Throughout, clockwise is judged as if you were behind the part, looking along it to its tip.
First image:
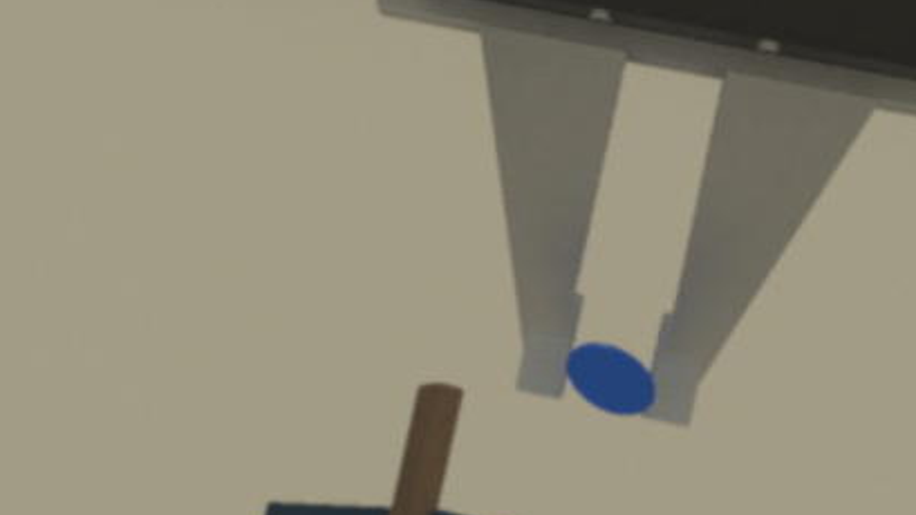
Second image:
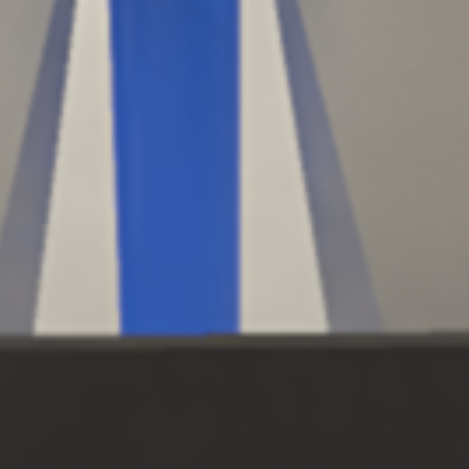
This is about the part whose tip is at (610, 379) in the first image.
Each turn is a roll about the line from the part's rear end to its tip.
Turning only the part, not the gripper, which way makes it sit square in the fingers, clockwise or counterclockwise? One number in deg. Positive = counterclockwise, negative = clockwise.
-19
